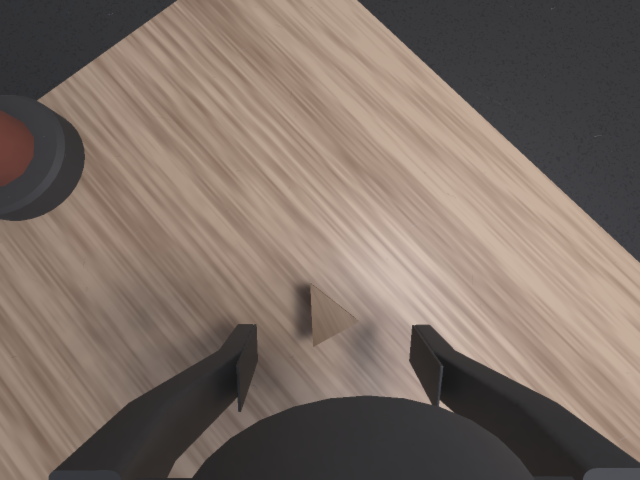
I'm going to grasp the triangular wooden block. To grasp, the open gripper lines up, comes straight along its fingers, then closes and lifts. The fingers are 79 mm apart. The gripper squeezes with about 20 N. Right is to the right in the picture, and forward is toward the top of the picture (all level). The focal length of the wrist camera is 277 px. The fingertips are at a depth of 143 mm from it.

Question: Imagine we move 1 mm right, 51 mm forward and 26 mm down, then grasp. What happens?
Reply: The fingers miss it, and close on air.
